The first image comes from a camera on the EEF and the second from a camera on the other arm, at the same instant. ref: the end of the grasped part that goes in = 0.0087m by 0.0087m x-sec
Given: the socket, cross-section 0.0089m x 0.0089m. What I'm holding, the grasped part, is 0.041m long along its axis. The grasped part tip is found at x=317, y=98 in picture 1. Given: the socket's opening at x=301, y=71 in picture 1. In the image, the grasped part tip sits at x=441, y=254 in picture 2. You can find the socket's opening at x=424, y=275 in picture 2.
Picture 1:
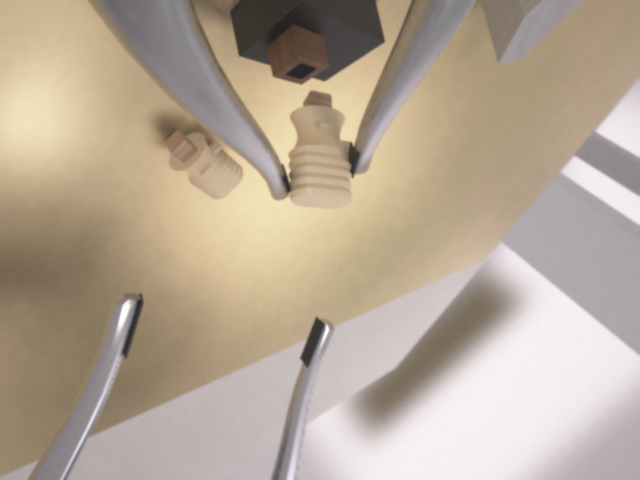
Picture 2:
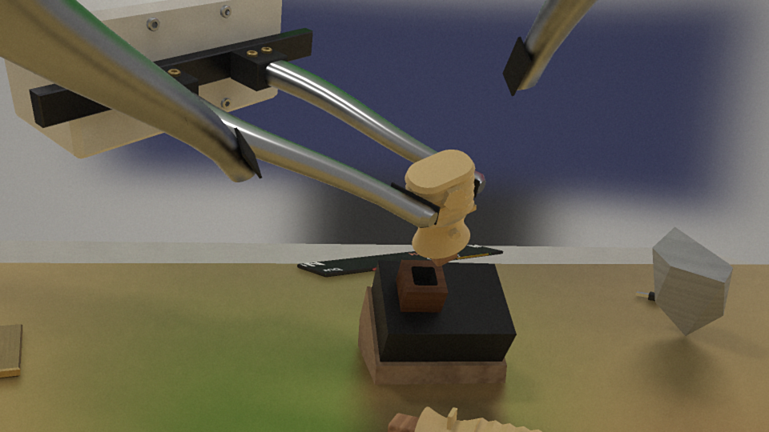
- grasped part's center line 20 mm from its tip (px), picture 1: x=319, y=147
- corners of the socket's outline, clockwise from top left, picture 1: x=284, y=74, x=300, y=62, x=317, y=68, x=301, y=79
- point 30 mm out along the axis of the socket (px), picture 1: x=318, y=149
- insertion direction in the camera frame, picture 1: [-0.21, -0.98, 0.08]
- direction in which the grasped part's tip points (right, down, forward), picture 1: [-0.04, -0.97, 0.25]
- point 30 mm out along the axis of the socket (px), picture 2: x=443, y=217
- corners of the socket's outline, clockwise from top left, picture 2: x=410, y=266, x=434, y=266, x=438, y=285, x=414, y=285
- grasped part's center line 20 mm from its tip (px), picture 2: x=440, y=215
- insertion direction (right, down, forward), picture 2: [-0.16, 0.71, 0.69]
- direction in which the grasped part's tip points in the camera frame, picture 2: [0.08, 0.70, 0.71]
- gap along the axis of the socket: 10 mm
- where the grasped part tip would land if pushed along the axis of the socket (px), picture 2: x=435, y=273
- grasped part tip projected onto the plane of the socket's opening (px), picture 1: x=311, y=72
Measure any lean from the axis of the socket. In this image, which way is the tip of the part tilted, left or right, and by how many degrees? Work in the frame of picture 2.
Right, 12.8 degrees
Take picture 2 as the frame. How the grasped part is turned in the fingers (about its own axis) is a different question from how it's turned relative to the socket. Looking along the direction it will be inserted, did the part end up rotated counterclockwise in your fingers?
No
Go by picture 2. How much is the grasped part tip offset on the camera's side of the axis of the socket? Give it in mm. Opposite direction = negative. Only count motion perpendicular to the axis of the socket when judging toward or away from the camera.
-3
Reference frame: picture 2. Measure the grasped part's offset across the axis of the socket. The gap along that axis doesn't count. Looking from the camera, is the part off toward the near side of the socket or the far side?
Far side
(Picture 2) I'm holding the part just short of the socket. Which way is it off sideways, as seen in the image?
Right.
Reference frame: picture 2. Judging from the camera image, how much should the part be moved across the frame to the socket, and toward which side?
3 mm toward the left
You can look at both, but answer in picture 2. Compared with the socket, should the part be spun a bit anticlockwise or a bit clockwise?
clockwise
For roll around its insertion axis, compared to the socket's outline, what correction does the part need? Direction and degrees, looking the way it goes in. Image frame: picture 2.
Clockwise 22.9°
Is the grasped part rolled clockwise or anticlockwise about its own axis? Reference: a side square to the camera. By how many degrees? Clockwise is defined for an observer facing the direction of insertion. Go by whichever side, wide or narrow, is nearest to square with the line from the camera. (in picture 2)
32.2° anticlockwise
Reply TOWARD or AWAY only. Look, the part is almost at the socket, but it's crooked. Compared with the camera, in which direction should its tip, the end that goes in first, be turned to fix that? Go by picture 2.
TOWARD
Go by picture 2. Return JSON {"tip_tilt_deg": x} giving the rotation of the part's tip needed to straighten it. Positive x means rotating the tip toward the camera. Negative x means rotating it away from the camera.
{"tip_tilt_deg": 5.5}
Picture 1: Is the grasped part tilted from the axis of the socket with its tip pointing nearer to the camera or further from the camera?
further
